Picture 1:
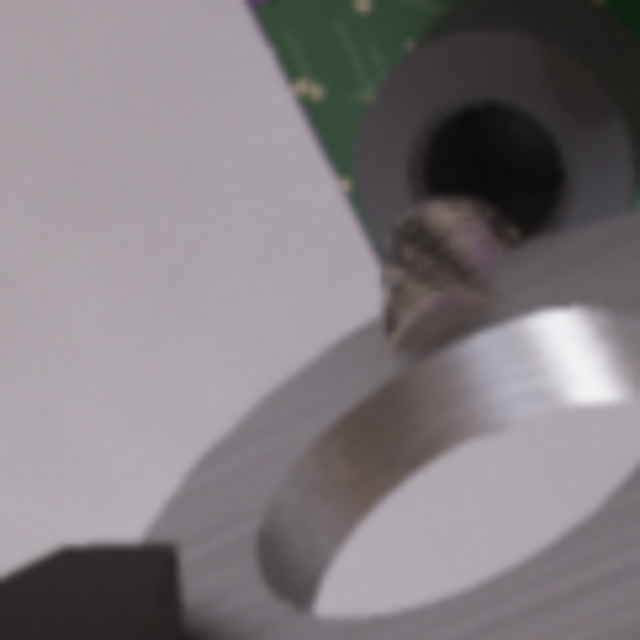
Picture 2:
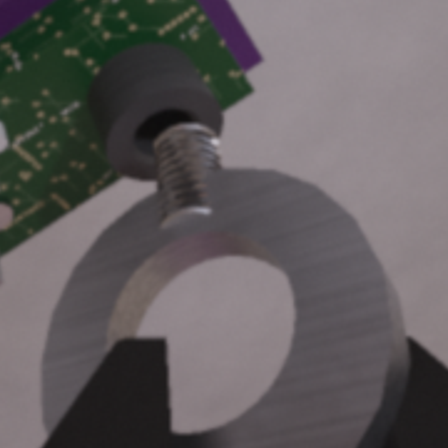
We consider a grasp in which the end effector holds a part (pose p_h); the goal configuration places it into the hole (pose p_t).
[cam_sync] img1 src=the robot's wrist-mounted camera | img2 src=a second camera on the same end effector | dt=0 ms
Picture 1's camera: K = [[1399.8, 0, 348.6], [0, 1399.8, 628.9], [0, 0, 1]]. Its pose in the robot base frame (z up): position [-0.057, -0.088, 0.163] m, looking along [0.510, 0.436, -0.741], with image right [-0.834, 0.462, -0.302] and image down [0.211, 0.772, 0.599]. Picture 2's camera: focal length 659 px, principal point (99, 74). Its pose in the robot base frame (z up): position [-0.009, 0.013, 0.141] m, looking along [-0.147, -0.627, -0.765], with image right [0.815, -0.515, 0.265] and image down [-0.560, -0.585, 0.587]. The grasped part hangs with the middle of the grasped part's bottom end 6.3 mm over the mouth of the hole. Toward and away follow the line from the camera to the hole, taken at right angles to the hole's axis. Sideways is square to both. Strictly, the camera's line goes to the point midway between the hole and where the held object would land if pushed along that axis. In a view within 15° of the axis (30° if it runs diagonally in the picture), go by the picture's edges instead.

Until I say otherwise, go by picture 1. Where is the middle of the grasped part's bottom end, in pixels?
(451, 263)

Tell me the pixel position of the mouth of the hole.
(490, 179)

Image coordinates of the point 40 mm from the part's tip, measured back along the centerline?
(494, 614)

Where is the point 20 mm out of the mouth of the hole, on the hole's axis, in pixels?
(413, 301)

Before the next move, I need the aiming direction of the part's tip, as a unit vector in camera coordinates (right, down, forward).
[0.01, -0.61, 0.79]

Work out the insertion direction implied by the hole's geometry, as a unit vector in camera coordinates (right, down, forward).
[0.30, -0.60, 0.74]

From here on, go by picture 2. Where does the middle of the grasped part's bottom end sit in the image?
(186, 145)

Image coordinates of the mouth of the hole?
(166, 136)

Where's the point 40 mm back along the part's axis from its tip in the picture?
(215, 425)

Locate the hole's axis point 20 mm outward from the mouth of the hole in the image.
(215, 232)

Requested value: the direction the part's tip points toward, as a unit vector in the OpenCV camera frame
[0.03, -0.64, 0.77]

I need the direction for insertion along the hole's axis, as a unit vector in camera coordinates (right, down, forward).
[-0.26, -0.59, 0.77]

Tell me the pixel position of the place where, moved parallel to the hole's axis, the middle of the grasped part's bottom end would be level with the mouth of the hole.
(172, 118)

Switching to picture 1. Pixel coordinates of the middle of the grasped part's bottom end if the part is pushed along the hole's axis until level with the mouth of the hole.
(473, 227)

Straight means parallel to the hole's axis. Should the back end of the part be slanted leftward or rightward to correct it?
It should be slanted leftward.

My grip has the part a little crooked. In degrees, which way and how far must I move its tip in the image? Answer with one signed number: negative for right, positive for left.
-17.1°

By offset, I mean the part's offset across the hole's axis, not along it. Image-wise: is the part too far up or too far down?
Too far down
